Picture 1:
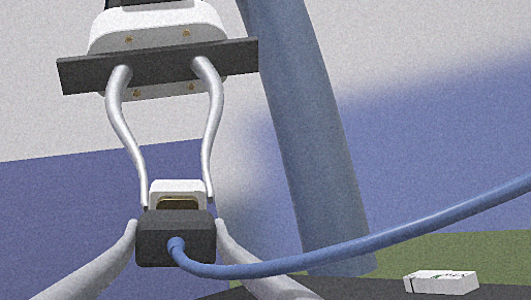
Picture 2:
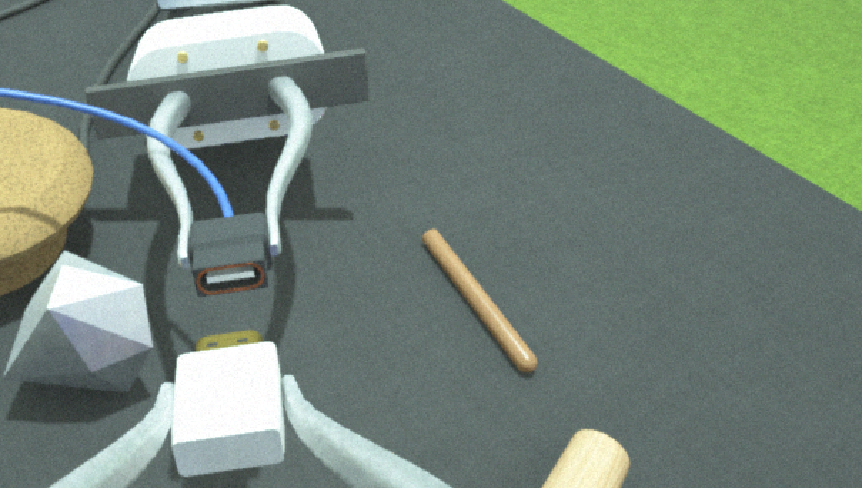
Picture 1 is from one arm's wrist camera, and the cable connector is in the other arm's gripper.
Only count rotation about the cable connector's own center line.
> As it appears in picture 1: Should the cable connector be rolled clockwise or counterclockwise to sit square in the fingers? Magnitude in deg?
counterclockwise, 8°
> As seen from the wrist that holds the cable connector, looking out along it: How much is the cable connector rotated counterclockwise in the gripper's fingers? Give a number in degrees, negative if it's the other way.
8
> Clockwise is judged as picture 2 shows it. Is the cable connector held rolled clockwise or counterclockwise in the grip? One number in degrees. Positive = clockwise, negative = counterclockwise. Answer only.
-8
